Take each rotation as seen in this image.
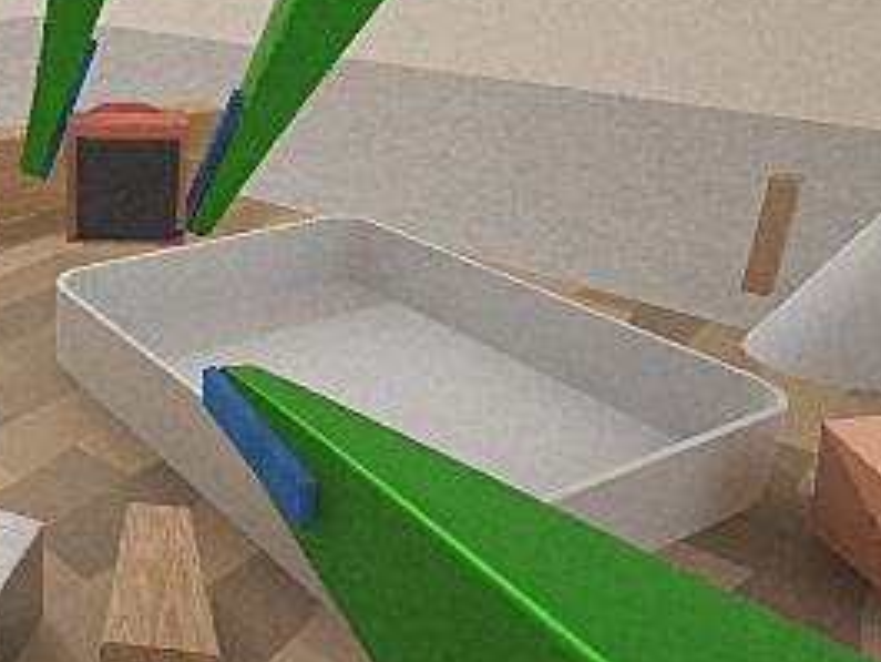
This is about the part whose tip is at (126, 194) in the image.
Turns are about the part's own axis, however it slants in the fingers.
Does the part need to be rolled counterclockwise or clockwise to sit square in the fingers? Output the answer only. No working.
clockwise

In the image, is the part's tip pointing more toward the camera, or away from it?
toward

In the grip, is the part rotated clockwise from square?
no
